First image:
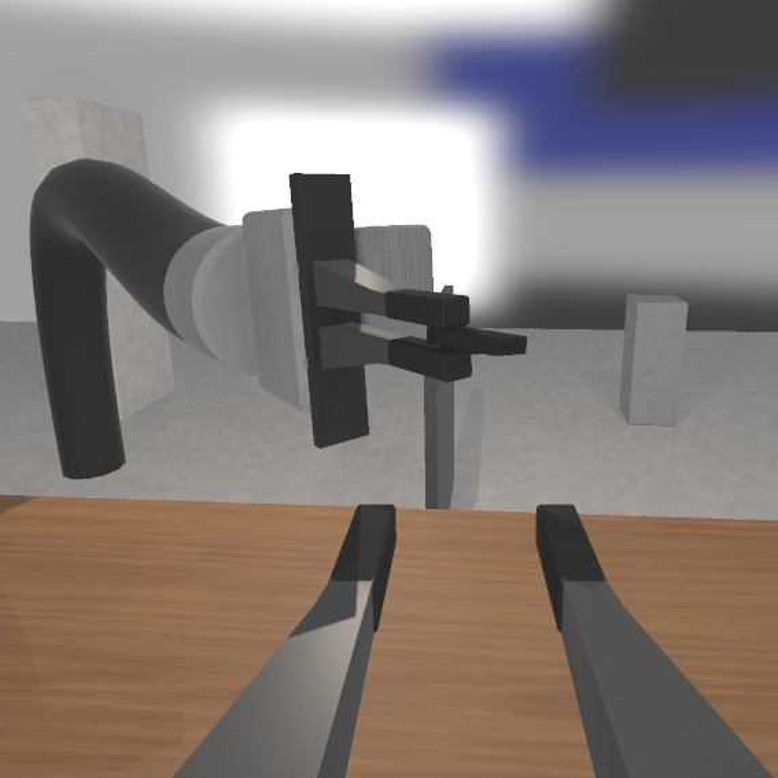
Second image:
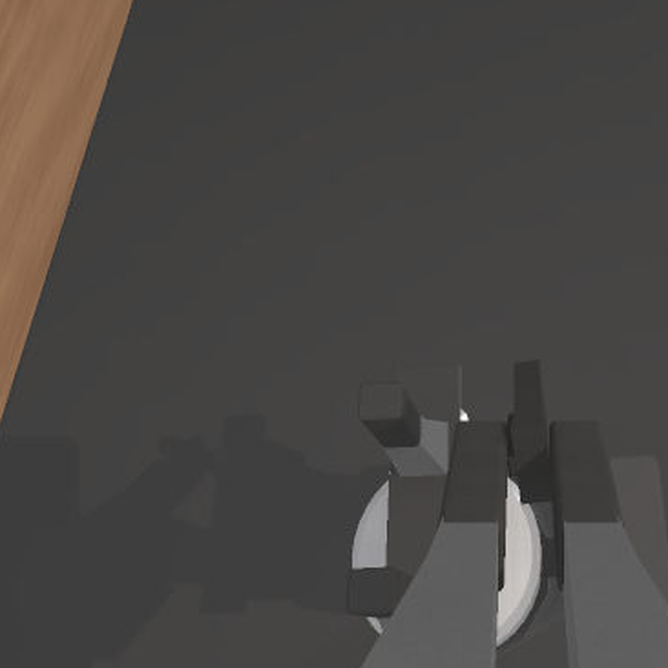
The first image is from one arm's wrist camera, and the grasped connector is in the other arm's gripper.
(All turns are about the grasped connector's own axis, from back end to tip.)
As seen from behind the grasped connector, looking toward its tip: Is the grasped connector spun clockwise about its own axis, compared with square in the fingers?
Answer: No
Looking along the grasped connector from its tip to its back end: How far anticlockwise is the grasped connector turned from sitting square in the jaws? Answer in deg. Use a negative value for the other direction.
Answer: -6.9
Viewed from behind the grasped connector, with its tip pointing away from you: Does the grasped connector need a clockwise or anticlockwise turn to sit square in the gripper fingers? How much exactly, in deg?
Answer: 6.9 degrees clockwise
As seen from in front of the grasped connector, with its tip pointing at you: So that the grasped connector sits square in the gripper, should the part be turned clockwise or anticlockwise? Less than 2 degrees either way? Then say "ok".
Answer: Anticlockwise
